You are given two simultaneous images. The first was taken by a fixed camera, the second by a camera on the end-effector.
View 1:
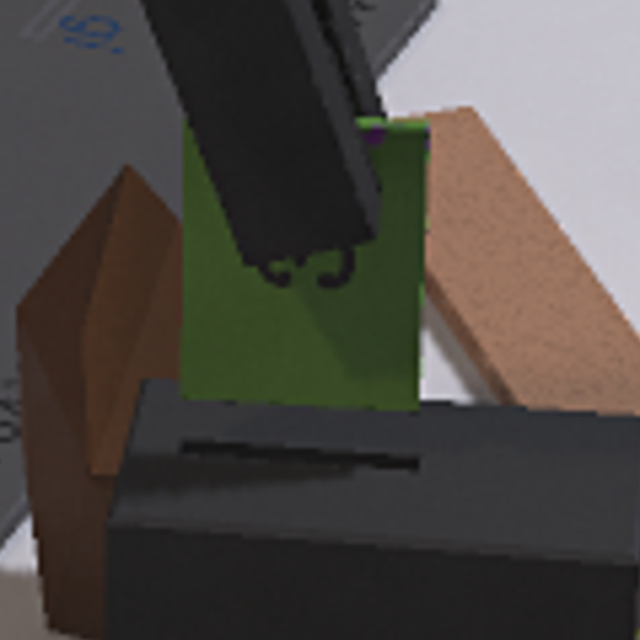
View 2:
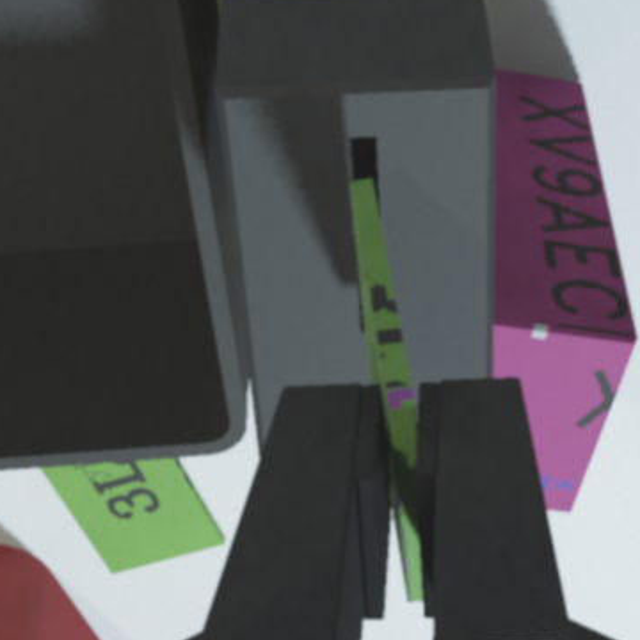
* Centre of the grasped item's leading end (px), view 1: [300, 401]
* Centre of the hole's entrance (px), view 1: [299, 455]
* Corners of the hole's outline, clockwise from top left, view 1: [180, 438], [421, 457], [418, 471], [177, 452]
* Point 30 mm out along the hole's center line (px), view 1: [303, 204]
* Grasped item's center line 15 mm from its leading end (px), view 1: [303, 270]
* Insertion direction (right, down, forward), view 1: [0.02, 0.86, 0.52]
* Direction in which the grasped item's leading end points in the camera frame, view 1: [0.00, 0.89, 0.45]
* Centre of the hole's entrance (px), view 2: [368, 239]
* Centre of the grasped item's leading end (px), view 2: [370, 279]
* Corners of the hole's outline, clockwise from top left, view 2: [349, 137], [376, 136], [385, 331], [360, 333]
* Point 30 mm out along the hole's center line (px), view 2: [378, 443]
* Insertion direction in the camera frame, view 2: [-0.06, -0.68, 0.73]
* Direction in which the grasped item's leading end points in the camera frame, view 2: [-0.14, -0.67, 0.73]
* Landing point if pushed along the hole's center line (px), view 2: [368, 239]
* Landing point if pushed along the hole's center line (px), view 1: [299, 455]
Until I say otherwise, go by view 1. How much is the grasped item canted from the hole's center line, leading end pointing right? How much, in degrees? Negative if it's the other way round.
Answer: 0
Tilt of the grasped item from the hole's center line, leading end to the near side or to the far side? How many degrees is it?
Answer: Near side, 5°
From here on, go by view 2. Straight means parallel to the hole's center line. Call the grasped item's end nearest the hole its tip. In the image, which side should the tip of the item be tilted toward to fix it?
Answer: Right
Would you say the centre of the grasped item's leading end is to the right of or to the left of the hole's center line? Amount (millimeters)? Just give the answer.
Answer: 0.0 mm
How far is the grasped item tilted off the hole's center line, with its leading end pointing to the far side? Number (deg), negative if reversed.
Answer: 0
